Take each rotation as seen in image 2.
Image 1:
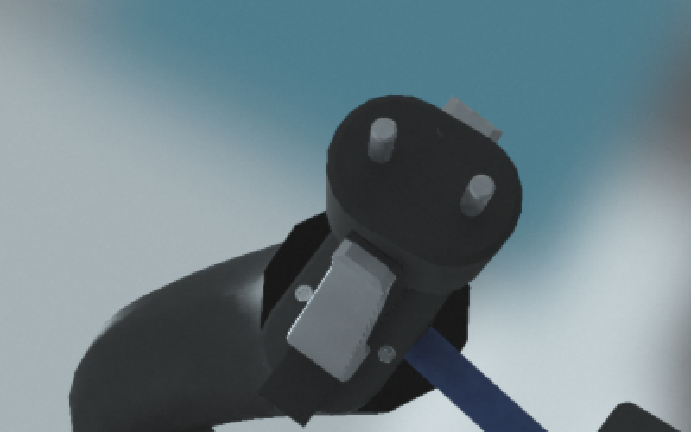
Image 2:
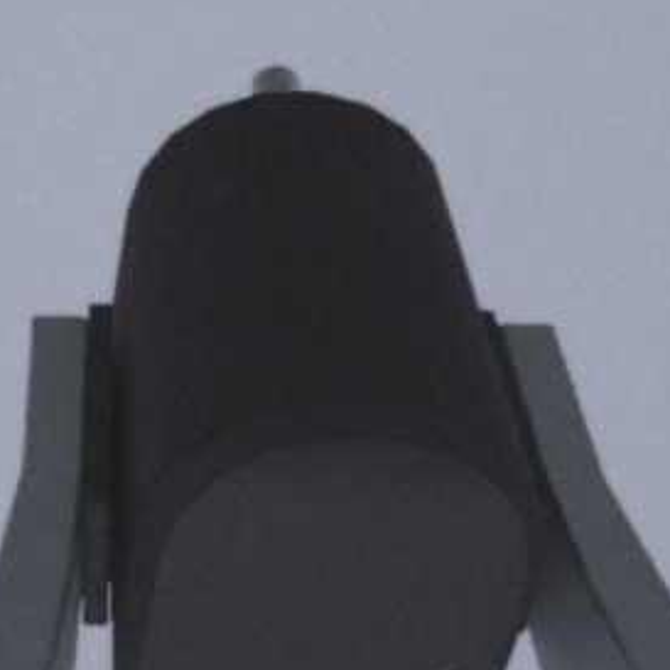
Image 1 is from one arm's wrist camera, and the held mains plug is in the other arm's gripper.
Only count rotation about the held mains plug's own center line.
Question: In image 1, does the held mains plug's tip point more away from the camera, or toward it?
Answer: toward
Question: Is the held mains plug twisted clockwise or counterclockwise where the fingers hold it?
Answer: clockwise
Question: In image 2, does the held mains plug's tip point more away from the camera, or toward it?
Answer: away
